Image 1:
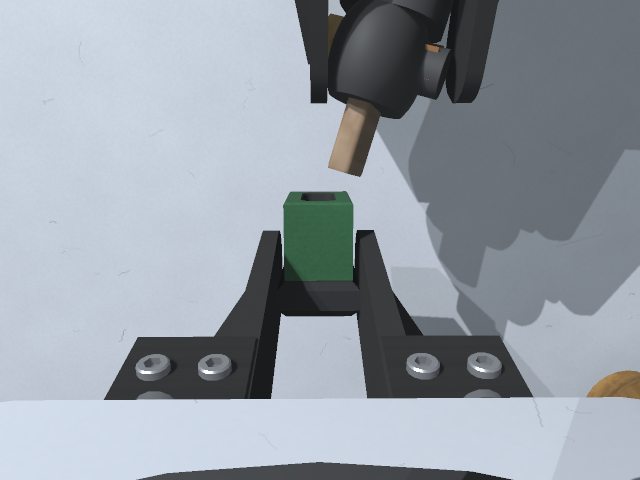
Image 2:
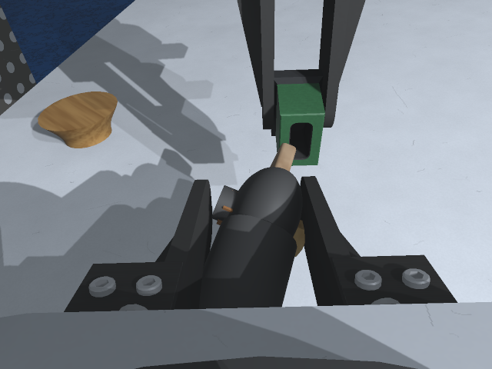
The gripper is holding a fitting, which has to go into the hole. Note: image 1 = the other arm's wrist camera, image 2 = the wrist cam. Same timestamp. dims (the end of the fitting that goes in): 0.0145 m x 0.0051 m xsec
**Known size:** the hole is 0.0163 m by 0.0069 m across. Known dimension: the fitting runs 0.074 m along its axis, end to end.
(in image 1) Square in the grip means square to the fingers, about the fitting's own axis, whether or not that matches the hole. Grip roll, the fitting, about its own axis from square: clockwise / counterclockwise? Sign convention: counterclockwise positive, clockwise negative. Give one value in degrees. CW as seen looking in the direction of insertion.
-17

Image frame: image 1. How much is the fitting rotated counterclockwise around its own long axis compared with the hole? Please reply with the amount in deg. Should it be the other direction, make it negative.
-17

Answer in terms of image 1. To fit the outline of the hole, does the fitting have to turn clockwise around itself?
no

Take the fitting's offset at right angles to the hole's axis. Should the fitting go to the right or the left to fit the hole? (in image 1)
It should go to the left.

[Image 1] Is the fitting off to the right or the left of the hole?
It's off to the right.

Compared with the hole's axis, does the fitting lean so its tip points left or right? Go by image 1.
left

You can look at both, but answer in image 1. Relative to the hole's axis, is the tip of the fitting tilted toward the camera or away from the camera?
toward

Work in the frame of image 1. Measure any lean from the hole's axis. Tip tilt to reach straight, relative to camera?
3° away from the camera.

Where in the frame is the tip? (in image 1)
[344, 172]

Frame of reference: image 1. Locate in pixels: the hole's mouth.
[318, 196]

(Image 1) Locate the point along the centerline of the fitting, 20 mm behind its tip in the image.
[372, 84]

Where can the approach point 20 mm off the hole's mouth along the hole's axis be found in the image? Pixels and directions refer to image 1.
[317, 103]

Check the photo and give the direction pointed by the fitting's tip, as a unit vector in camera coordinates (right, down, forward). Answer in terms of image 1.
[-0.29, 0.94, 0.15]

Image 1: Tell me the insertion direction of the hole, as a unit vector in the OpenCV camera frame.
[0.00, 0.98, 0.20]

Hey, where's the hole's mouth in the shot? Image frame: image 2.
[300, 142]

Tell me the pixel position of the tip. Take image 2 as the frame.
[283, 157]

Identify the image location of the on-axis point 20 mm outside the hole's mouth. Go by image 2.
[306, 187]

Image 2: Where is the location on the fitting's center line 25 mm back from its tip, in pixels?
[263, 218]

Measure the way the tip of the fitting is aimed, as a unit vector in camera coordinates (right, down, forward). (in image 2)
[0.28, -0.75, 0.59]

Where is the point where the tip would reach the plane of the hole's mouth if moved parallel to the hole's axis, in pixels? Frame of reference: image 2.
[282, 146]

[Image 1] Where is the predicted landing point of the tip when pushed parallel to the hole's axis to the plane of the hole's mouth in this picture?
[344, 195]

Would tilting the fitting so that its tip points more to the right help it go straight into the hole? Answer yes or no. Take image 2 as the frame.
no

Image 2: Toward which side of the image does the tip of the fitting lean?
Right
